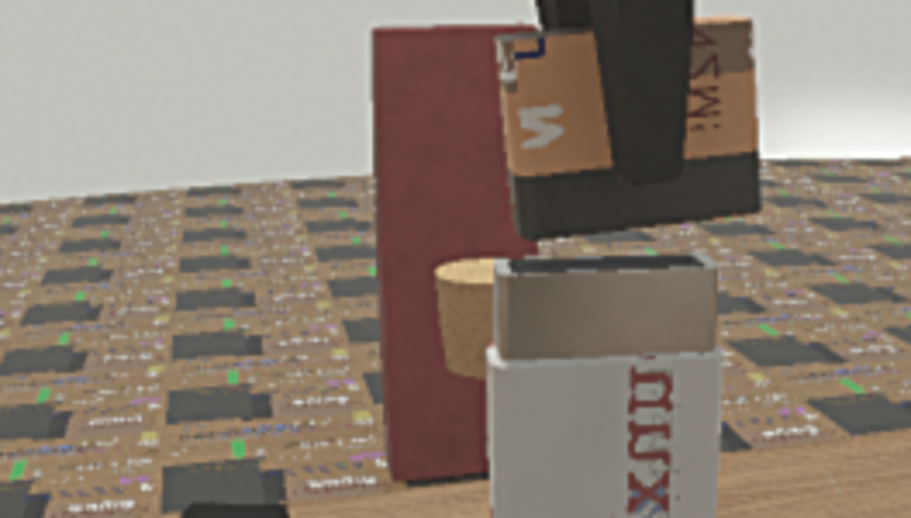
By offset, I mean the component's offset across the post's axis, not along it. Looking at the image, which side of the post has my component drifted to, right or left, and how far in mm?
Right, 5 mm
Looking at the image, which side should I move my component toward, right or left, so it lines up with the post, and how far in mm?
Left, 5 mm
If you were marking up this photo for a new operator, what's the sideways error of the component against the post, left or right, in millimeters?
Right, 5 mm
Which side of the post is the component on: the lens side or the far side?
the far side
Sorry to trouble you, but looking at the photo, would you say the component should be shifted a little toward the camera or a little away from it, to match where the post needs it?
toward
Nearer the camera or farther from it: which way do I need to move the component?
Nearer the camera.
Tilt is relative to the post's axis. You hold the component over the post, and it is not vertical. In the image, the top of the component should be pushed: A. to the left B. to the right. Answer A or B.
B
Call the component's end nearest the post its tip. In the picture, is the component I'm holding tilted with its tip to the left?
No
